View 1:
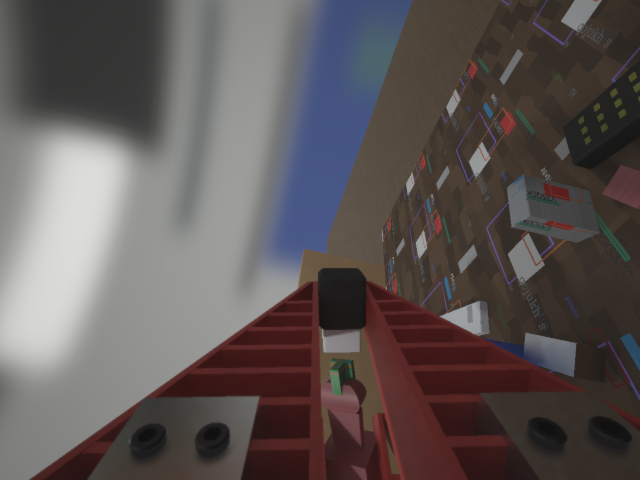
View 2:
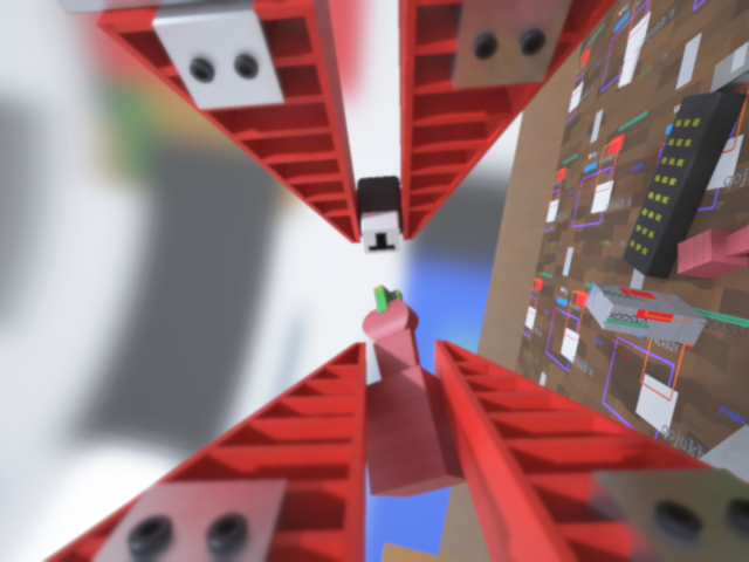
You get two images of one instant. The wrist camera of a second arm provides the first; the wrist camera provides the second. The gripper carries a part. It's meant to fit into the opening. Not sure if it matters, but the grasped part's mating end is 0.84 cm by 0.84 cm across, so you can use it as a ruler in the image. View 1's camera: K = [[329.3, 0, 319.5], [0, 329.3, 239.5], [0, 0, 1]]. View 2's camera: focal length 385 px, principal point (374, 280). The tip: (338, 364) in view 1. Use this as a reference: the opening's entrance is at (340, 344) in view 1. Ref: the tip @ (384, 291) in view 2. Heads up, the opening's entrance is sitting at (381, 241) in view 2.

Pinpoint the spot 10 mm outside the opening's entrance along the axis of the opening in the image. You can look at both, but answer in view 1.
(341, 373)
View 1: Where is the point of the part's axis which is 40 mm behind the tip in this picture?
(352, 465)
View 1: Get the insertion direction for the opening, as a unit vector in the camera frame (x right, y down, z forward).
[-0.01, -0.99, -0.10]
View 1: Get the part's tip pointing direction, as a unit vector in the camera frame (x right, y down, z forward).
[-0.14, -0.99, -0.10]
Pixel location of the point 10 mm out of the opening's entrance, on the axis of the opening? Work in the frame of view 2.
(382, 266)
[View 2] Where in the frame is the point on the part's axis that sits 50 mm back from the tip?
(418, 457)
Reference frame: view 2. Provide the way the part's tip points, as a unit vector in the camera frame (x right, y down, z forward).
[-0.15, -0.80, 0.58]
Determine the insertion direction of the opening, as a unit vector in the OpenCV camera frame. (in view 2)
[-0.02, -0.81, 0.58]
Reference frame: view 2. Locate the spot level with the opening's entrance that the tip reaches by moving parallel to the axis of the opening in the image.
(382, 262)
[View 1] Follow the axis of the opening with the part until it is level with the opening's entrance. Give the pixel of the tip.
(338, 332)
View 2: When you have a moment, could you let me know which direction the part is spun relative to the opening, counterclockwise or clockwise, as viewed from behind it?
Counterclockwise
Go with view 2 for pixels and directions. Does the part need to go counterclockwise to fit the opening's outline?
No
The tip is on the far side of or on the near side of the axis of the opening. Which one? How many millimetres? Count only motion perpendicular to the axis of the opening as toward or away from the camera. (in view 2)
Far side, 10.6 mm
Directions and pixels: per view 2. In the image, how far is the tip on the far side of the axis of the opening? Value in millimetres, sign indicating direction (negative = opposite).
10.6
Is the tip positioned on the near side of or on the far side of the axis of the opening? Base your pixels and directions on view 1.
Far side
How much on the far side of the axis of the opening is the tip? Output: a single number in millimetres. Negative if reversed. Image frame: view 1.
10.5
